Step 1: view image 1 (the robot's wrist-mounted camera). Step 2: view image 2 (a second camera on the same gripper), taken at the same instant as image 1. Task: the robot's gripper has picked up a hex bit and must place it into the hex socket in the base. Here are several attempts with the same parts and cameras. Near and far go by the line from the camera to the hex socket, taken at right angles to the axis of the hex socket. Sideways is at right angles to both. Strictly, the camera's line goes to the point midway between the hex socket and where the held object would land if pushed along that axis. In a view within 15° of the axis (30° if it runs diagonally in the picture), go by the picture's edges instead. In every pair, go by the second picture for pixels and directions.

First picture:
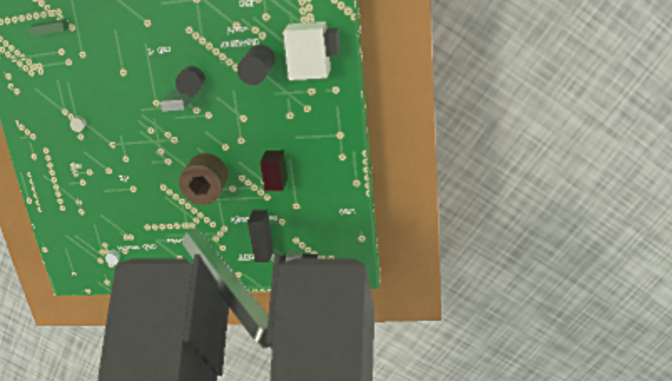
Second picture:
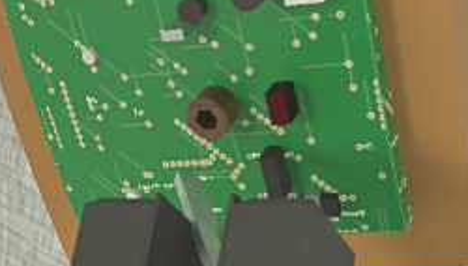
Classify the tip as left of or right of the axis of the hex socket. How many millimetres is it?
right, 4 mm
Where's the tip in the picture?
[185, 177]
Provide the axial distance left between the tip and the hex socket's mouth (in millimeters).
19 mm

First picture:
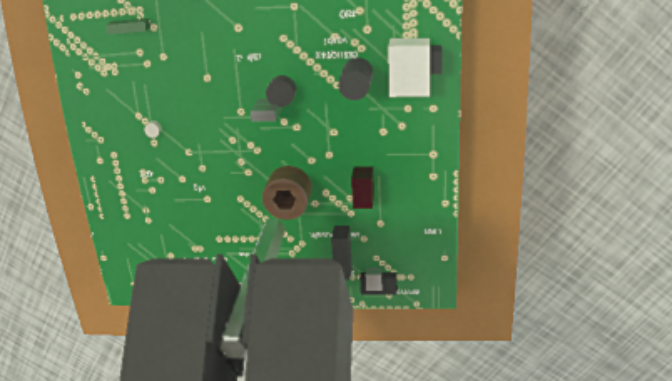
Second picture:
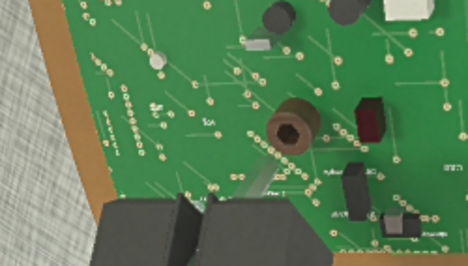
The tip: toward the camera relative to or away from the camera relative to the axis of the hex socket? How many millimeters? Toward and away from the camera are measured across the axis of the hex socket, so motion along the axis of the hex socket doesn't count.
0 mm
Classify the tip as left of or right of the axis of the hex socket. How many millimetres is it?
0 mm
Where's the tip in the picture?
[268, 164]
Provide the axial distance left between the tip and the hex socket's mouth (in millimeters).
11 mm

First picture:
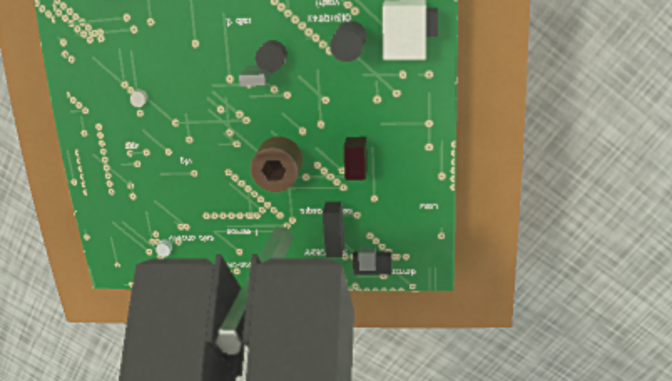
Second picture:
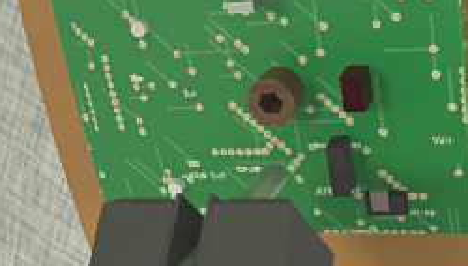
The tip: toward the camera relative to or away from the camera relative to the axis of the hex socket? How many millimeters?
away, 6 mm
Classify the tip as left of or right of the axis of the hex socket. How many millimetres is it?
right, 9 mm
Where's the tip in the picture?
[276, 173]
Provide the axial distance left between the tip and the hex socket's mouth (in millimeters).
8 mm

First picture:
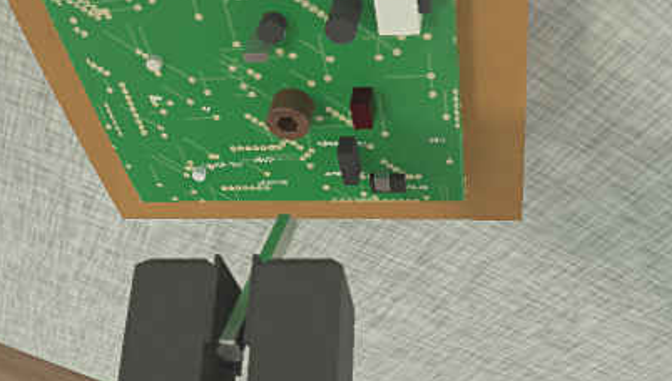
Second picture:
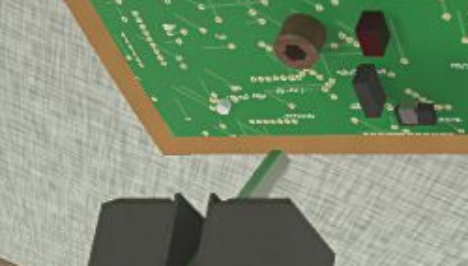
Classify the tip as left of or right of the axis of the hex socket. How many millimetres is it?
right, 5 mm
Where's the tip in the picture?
[279, 159]
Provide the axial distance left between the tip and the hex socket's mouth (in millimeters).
25 mm

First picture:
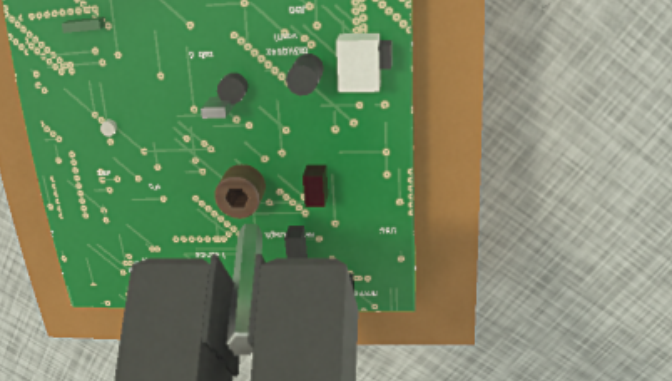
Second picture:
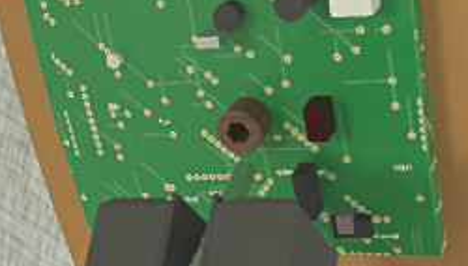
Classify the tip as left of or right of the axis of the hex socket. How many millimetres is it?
right, 5 mm
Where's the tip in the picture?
[244, 170]
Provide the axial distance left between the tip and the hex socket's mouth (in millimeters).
10 mm
